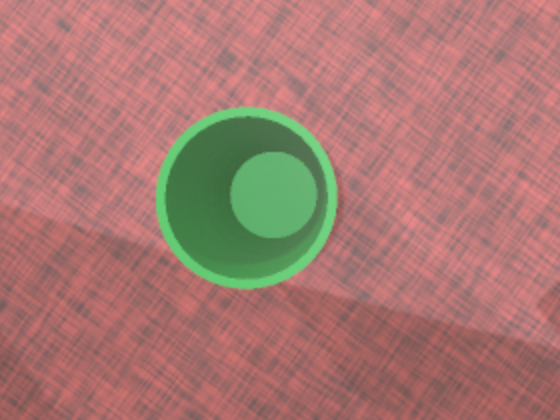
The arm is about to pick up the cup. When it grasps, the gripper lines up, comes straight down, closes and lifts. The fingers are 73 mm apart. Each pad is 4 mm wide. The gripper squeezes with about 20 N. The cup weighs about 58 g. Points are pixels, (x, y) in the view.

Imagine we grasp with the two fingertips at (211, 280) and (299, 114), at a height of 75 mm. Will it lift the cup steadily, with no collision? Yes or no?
Yes
